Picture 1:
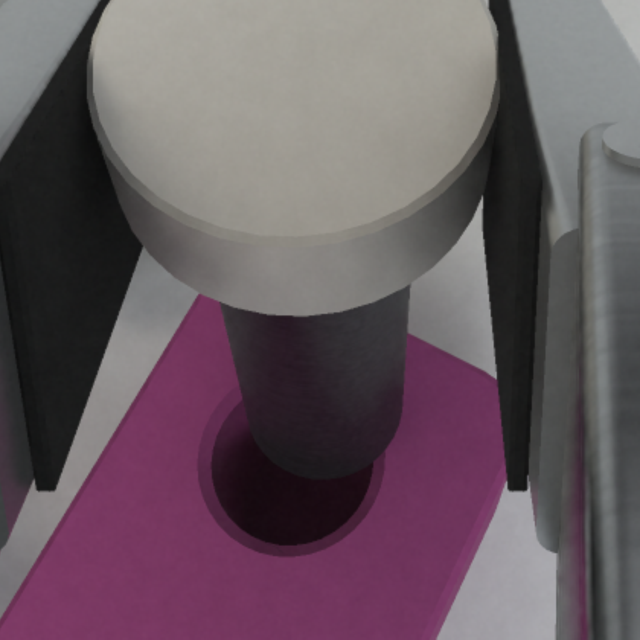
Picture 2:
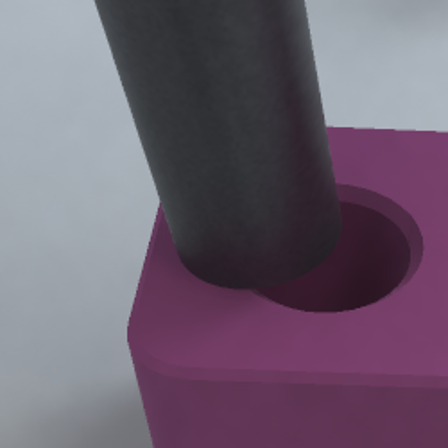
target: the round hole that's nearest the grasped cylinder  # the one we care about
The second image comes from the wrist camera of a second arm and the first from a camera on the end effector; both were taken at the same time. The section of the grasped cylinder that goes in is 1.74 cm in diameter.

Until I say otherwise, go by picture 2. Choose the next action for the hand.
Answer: Tilt the grasped cylinder's top 6 degrees to the right, pivoting on its tip. Shift the grasped cylinder 6.8 mm to the right and 1.4 mm nearer to the camera. Then push it straight in.
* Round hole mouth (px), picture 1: (291, 458)
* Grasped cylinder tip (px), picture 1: (324, 401)
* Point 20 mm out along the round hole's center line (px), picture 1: (274, 415)
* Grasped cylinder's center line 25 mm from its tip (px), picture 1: (317, 309)
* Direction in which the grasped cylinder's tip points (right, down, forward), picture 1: [-0.03, 0.55, 0.84]
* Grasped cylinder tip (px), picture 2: (259, 231)
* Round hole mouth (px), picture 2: (325, 244)
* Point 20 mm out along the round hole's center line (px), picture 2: (318, 76)
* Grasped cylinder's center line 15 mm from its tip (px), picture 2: (229, 109)
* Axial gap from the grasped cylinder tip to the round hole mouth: 1.1 mm
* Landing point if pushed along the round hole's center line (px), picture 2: (260, 239)
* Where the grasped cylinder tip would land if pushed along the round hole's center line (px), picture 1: (325, 403)
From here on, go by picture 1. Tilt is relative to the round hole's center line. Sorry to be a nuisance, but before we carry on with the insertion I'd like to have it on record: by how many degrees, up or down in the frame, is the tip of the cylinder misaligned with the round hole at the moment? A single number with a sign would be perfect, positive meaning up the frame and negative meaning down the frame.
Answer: -6°
